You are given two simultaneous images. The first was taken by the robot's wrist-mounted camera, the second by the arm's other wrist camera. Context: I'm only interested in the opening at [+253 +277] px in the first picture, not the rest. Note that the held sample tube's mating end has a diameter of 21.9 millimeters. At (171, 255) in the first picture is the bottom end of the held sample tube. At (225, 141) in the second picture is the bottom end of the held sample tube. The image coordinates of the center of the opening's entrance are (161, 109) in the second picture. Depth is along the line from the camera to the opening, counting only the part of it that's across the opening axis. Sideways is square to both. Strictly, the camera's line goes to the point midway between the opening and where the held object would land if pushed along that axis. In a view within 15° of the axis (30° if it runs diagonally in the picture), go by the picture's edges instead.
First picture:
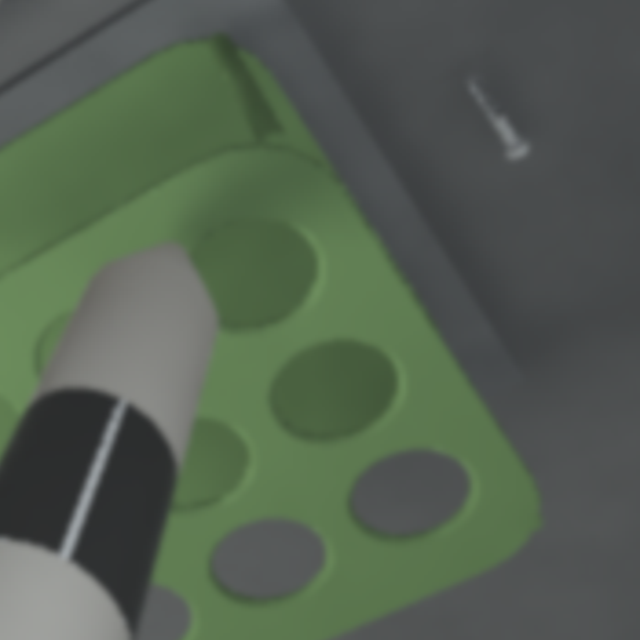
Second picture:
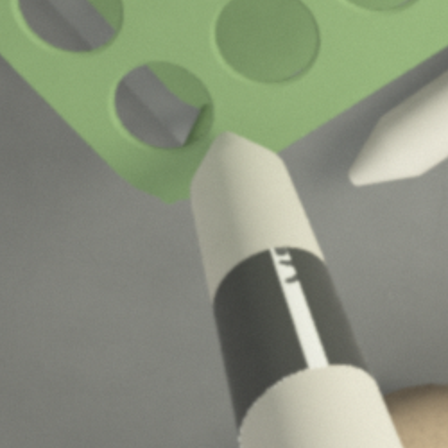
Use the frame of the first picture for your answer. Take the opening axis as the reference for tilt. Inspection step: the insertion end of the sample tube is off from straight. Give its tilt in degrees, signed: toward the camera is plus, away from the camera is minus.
-9.9°

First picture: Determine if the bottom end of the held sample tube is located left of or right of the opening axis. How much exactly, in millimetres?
left, 12.5 mm

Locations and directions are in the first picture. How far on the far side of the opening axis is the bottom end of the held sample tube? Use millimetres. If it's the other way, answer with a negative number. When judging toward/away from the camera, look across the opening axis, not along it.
-12.3

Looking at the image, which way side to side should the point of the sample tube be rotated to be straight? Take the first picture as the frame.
Left

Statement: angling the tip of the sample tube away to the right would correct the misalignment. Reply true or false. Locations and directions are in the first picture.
false

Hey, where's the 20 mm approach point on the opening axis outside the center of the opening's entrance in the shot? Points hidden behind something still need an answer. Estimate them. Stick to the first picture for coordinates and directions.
(282, 348)

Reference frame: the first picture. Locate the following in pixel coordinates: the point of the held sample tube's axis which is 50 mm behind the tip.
(102, 437)

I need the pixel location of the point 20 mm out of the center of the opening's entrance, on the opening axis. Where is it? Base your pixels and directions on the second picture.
(135, 152)

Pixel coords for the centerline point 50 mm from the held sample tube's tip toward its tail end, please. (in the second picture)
(268, 280)

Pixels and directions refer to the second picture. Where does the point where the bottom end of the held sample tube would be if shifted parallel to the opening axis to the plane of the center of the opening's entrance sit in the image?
(228, 134)

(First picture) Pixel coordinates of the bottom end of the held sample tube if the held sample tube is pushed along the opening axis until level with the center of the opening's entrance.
(168, 244)
